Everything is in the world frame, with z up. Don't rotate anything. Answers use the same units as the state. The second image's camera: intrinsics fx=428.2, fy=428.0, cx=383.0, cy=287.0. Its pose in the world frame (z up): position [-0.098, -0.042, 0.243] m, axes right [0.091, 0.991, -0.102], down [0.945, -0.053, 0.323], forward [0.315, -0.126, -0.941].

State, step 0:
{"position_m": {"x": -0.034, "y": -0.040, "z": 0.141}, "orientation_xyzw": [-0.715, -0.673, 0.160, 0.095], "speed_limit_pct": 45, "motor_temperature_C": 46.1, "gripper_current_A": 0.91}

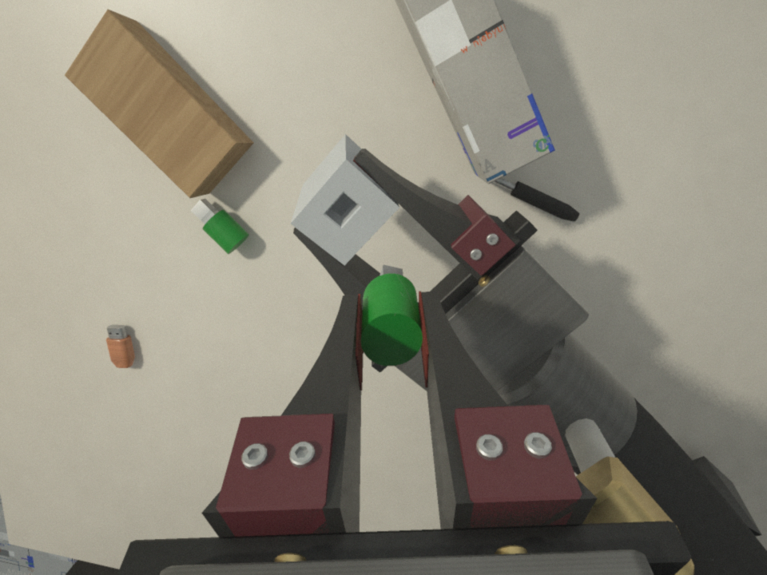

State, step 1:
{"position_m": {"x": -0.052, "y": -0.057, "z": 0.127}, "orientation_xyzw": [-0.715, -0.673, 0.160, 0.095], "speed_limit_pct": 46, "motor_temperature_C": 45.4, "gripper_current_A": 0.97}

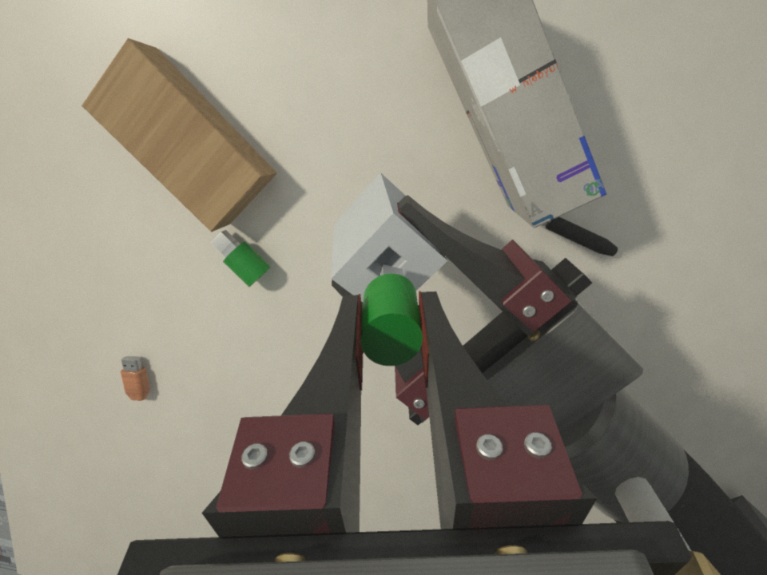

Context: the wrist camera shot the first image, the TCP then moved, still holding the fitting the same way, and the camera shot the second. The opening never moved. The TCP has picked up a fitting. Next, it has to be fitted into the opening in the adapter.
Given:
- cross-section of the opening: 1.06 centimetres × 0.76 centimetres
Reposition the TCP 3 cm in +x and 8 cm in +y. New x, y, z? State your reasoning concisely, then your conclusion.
Now at {"x": -0.052, "y": -0.057, "z": 0.127}
Move by {"x": 0.030, "y": 0.080, "z": 0.000}
x: -0.052 + 0.030 = -0.022
y: -0.057 + 0.080 = 0.023
z: 0.127 + 0.000 = 0.127
Final answer: {"x": -0.022, "y": 0.023, "z": 0.127}

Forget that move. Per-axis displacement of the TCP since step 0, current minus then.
{"x": -0.018, "y": -0.017, "z": -0.014}

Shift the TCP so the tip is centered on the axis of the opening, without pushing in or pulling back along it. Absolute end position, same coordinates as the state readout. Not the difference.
{"x": -0.054, "y": -0.057, "z": 0.127}

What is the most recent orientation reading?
[-0.715, -0.673, 0.160, 0.095]
